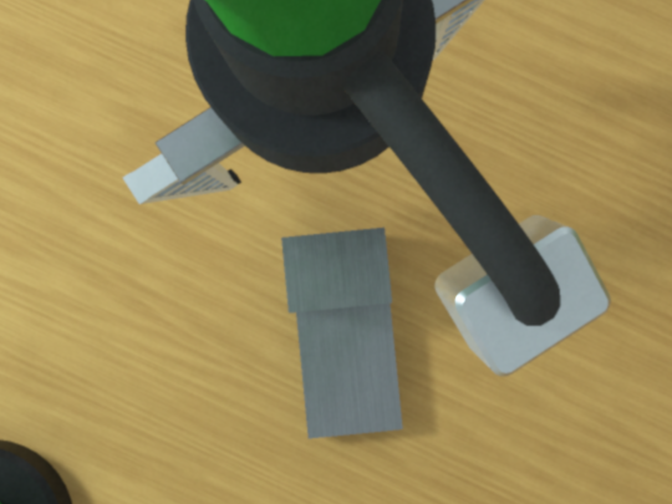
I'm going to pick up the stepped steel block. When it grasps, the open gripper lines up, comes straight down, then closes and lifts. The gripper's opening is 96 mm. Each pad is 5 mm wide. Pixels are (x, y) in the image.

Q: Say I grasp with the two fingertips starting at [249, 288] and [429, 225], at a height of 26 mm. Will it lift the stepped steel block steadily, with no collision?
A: No.
